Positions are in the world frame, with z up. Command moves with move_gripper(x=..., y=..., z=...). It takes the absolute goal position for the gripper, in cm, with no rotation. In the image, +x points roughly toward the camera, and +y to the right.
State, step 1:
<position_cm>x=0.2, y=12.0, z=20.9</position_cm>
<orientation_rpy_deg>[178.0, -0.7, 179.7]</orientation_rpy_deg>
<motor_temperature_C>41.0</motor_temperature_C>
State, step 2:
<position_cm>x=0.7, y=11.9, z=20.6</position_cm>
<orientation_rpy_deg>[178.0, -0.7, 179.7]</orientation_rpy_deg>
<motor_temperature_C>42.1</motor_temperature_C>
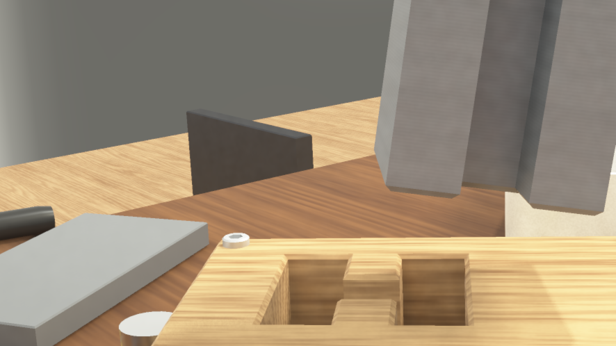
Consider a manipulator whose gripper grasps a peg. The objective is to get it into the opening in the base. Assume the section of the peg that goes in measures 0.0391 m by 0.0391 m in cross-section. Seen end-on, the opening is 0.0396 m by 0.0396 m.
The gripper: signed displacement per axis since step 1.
x=0.5, y=-0.1, z=-0.3
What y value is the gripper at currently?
11.9
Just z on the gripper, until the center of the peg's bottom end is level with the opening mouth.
move_gripper(x=0.7, y=11.9, z=18.4)
